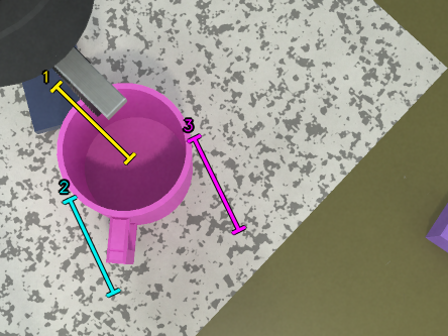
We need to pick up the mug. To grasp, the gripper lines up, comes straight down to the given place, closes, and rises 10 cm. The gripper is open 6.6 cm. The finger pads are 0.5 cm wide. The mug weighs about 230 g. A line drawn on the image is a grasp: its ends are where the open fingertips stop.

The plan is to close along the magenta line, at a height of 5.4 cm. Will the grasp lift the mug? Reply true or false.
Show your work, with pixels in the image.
Open fingertips: (194, 138) and (238, 230)
Way in: a finger hits the mug at (185, 121).
Answer: false
